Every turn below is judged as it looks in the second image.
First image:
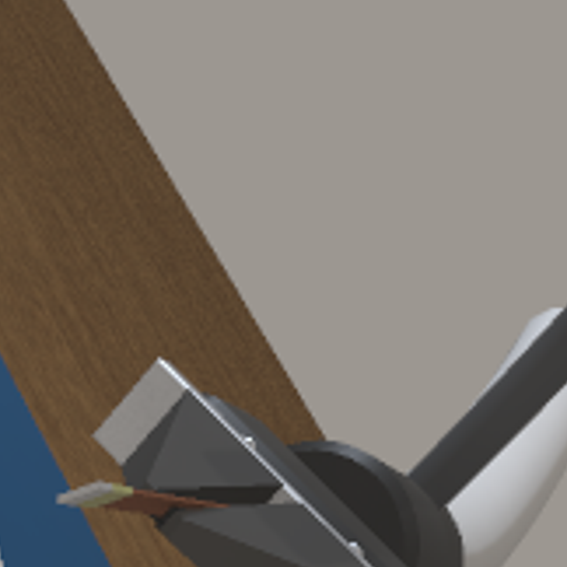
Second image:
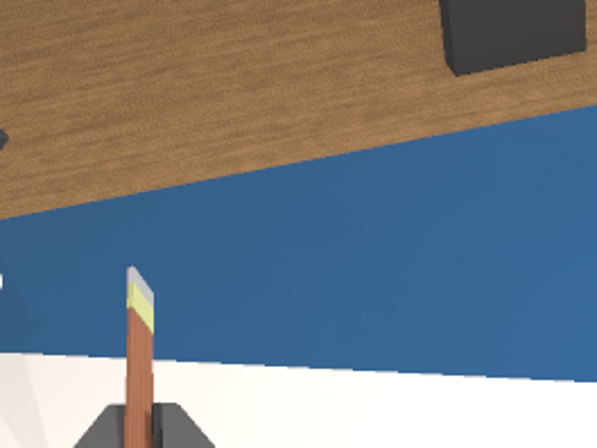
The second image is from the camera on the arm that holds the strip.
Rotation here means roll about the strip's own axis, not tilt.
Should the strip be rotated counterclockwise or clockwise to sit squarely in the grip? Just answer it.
Clockwise
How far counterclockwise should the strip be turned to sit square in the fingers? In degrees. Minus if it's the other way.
-30.3
